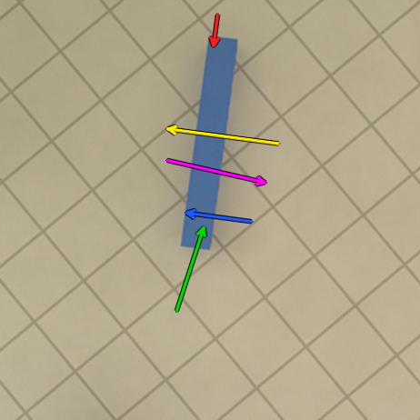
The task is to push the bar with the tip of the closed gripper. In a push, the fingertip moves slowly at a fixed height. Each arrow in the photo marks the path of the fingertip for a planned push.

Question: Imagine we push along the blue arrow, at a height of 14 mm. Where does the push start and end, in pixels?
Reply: From (250, 221) to (186, 212)

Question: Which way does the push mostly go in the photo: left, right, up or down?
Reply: left

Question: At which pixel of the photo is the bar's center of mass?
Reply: (209, 144)

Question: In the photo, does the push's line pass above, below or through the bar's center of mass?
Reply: Below it

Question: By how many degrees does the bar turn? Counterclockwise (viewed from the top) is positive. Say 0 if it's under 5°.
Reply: -18
